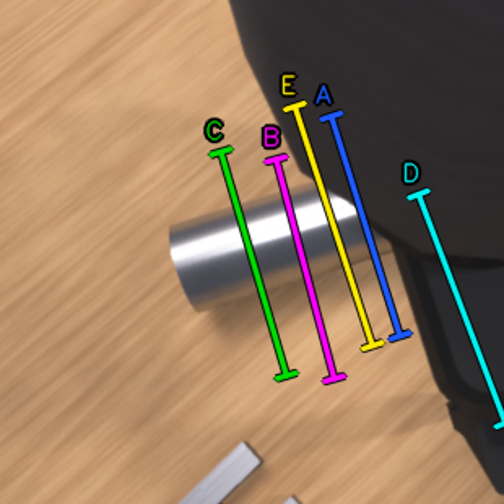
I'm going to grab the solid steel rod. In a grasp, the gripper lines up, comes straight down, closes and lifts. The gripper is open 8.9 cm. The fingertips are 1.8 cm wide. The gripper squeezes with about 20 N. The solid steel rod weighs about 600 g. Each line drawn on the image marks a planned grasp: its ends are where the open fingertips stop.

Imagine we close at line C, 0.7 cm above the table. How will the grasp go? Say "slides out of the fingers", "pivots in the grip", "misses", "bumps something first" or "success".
success
